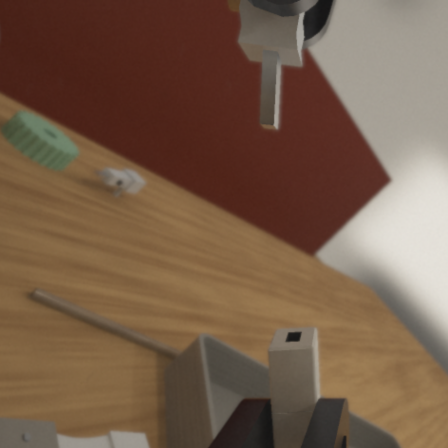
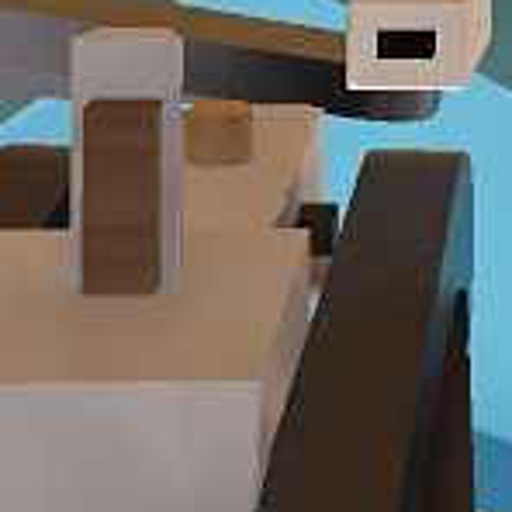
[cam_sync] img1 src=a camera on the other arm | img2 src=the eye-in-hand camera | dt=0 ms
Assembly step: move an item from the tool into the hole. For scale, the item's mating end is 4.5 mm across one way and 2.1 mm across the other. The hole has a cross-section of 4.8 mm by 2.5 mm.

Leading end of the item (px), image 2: [274, 120]
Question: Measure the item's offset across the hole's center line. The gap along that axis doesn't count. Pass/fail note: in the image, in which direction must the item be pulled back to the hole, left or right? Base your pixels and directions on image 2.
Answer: Right
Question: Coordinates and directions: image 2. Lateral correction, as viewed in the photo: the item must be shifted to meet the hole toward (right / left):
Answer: Right
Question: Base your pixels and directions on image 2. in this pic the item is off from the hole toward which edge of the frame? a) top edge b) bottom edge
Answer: a
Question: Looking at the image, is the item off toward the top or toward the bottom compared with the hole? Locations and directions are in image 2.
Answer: It's off toward the top of the image.
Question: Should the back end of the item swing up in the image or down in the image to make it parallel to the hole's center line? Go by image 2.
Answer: Up
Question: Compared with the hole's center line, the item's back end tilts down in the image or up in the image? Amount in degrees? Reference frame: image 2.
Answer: Down, 6 deg
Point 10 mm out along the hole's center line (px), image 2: [387, 67]
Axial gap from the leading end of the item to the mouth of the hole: 35.5 mm
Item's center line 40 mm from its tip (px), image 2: [104, 472]
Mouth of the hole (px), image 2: [406, 44]
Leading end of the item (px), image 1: [269, 126]
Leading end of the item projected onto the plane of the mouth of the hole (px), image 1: [282, 343]
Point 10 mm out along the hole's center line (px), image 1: [290, 281]
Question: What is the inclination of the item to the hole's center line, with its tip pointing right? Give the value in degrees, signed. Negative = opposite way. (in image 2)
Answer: -4
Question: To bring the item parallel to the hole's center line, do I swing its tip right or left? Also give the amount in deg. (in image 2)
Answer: Right, 4 deg
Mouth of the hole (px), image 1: [293, 336]
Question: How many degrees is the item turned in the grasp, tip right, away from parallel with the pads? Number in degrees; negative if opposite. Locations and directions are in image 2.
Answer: -4
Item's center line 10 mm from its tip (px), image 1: [272, 59]
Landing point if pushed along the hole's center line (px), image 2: [368, 23]
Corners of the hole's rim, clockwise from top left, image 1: [288, 332], [302, 331], [299, 341], [285, 342]
